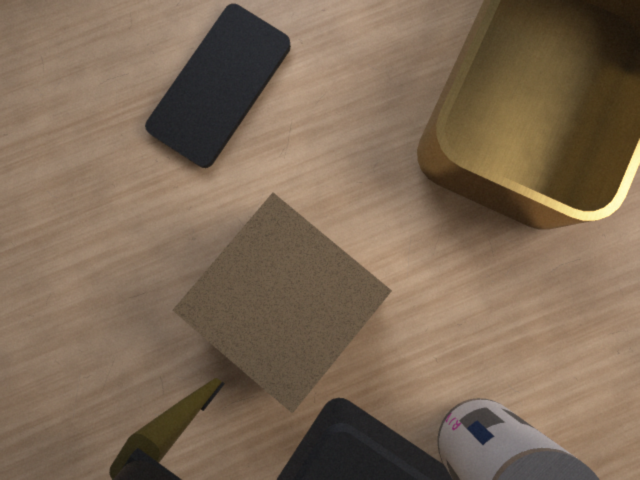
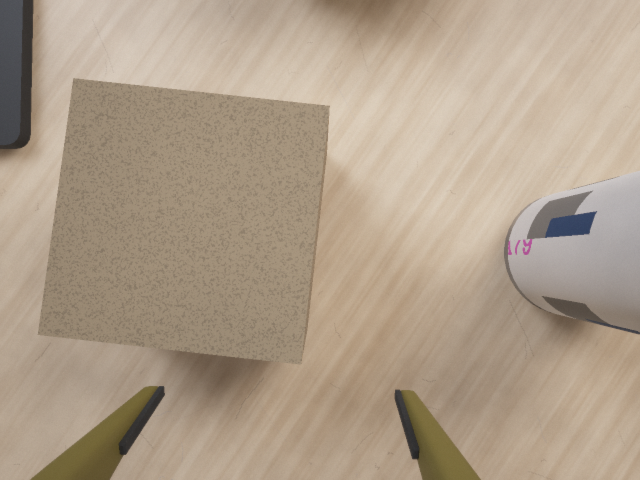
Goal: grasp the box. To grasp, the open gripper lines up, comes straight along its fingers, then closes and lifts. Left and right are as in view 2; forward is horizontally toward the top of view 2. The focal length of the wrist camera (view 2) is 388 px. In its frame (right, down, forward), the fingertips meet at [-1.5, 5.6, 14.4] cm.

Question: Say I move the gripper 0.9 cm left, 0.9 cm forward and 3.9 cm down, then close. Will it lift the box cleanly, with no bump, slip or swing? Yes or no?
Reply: No

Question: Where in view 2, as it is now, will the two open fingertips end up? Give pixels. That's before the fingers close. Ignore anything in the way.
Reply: [180, 342] and [360, 345]
